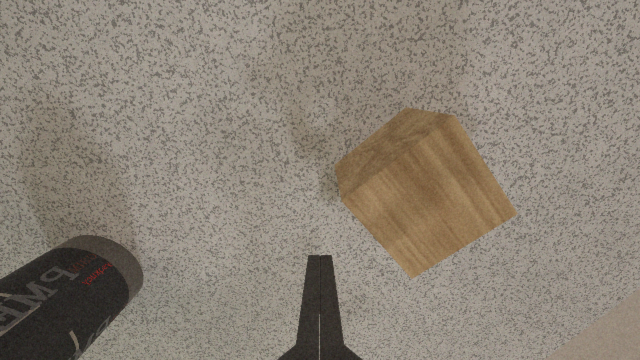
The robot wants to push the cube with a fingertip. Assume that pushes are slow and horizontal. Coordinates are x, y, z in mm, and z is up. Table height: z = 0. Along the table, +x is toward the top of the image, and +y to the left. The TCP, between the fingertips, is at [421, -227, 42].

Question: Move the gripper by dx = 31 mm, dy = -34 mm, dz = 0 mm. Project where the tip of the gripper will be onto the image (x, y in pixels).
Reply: [390, 212]

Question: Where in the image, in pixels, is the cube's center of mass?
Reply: [408, 184]

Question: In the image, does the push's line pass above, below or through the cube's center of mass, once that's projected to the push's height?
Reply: Through it

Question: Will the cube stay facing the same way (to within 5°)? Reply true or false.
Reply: true
